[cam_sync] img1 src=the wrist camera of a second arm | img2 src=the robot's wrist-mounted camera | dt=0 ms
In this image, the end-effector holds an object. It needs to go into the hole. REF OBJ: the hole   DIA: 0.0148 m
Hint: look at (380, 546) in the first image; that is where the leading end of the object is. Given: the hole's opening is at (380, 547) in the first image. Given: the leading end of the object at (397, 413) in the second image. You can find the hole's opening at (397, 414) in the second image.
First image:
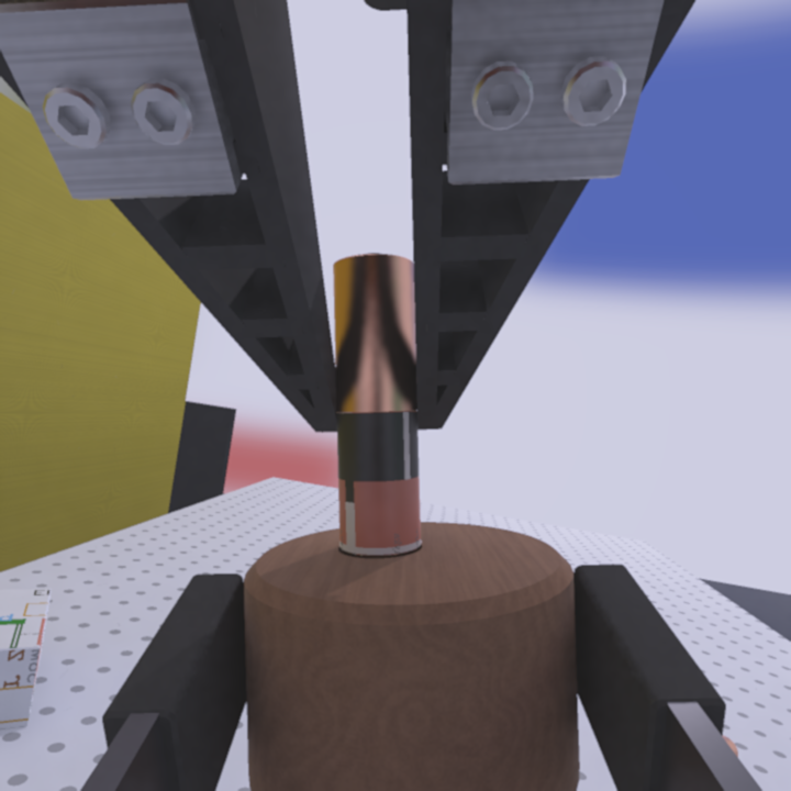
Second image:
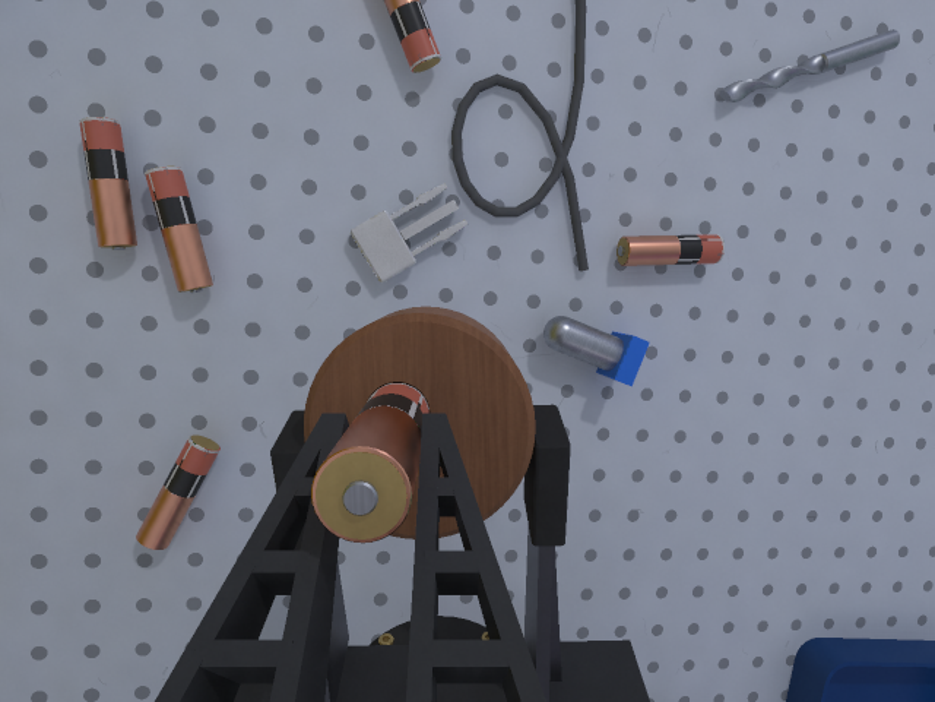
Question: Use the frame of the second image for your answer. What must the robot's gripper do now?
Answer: It's lined up and straight, so guide it straight in.
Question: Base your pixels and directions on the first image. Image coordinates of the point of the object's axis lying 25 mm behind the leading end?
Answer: (376, 404)
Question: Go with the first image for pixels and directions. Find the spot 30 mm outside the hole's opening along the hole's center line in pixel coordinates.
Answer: (375, 376)
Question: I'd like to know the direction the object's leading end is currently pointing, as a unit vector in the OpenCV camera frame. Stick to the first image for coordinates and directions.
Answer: [0.03, 1.00, -0.02]
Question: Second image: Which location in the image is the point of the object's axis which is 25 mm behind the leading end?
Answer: (383, 445)
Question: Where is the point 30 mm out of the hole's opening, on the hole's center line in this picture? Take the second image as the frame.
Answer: (379, 453)
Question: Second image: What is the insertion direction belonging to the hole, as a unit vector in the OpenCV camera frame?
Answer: [0.00, -0.12, 0.99]
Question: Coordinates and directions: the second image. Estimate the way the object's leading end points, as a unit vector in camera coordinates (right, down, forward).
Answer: [0.00, -0.13, 0.99]
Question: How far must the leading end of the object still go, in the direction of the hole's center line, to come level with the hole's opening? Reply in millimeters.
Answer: 0.2 mm
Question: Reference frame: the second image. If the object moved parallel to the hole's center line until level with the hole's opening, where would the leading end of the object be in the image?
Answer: (397, 413)
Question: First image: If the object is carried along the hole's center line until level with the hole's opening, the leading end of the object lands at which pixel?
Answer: (380, 547)
